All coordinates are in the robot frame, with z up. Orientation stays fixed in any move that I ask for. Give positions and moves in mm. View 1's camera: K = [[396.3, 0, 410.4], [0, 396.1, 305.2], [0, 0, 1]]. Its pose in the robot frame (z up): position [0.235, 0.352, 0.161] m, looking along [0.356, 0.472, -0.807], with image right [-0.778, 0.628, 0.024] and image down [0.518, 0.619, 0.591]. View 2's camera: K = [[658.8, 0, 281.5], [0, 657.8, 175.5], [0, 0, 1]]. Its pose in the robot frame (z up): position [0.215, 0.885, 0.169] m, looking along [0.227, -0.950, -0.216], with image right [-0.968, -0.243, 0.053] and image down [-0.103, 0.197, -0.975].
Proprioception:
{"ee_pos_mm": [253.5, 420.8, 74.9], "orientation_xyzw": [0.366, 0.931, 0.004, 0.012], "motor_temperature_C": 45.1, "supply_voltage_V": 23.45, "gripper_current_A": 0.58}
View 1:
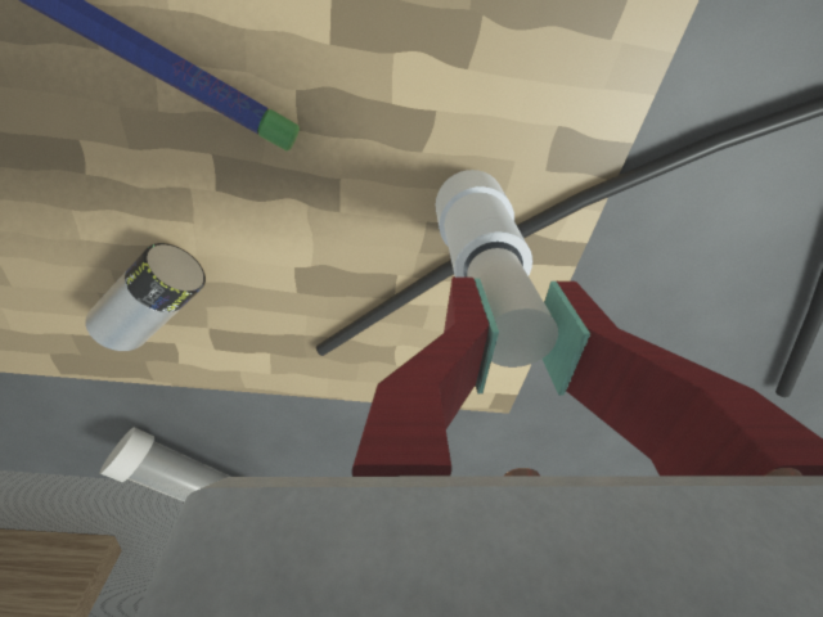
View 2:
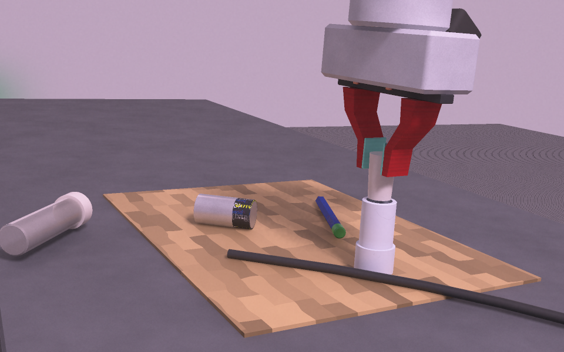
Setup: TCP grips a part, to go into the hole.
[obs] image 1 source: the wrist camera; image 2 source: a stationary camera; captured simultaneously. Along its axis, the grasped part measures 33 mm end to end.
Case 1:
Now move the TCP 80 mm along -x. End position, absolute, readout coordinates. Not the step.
[173.5, 420.8, 74.9]
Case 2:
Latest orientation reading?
[0.366, 0.931, 0.004, 0.012]
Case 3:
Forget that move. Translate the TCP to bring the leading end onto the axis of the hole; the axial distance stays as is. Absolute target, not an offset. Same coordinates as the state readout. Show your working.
Now at [253.5, 420.8, 74.9]
Move by [-0.3, -0.3, 0.0]
x: 253.5 - 0.3 = 253.2
y: 420.8 - 0.3 = 420.5
z: 74.9 + 0.0 = 74.9
So: [253.2, 420.5, 74.9]
